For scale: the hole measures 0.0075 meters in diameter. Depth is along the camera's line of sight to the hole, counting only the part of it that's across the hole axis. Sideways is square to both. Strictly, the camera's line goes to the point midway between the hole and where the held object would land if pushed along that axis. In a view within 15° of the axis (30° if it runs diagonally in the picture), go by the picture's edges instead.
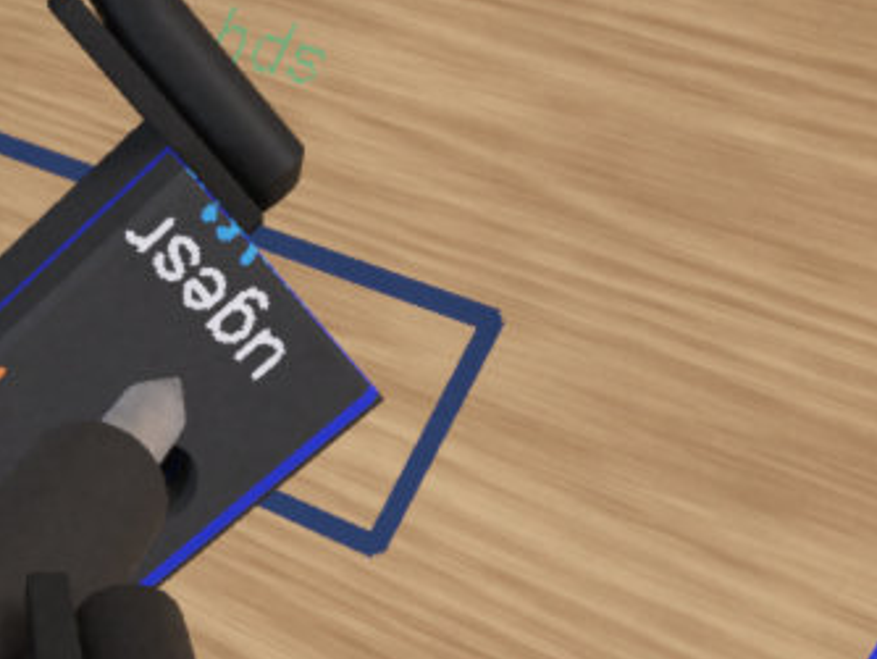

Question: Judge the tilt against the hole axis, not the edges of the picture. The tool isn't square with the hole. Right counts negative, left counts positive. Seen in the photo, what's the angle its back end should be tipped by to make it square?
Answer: -22°
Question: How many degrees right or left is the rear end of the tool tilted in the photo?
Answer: 22° left.
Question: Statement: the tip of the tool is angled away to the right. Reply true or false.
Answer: true
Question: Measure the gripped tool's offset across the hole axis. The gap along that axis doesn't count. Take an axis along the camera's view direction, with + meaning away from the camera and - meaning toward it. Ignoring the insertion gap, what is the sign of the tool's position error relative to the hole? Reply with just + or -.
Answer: -
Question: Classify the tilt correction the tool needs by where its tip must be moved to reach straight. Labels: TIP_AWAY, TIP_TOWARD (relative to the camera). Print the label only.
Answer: TIP_TOWARD
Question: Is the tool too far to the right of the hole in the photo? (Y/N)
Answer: Y
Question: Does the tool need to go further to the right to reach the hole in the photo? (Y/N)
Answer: N
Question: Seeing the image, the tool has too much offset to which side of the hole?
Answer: The right
